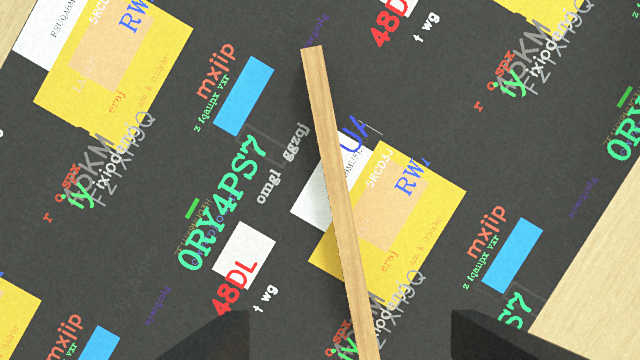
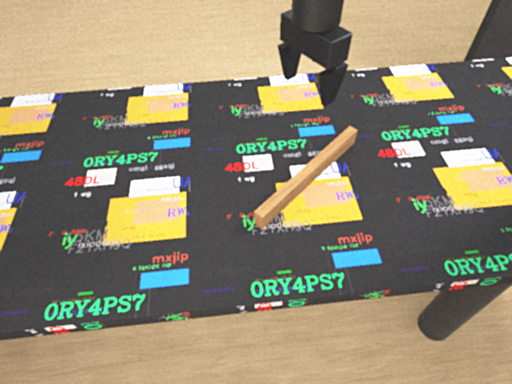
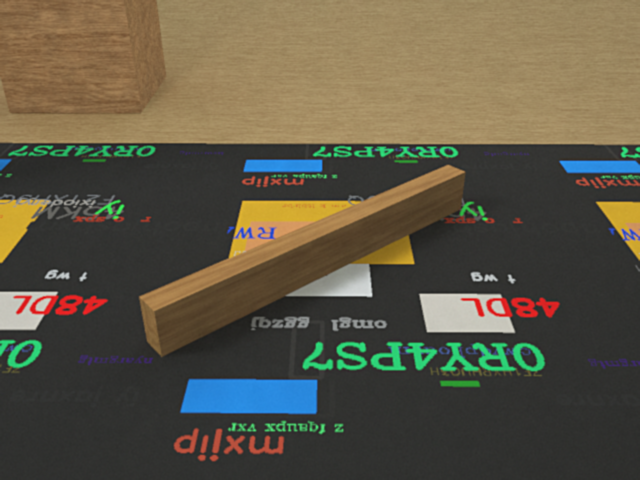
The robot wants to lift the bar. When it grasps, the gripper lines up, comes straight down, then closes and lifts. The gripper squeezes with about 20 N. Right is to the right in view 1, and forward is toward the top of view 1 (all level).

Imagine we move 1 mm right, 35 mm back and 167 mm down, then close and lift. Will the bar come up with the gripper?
Yes

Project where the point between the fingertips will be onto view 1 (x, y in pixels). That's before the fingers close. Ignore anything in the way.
[332, 269]

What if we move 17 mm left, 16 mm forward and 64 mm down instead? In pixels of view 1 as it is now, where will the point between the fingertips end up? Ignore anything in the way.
[304, 238]

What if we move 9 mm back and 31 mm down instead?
[344, 314]
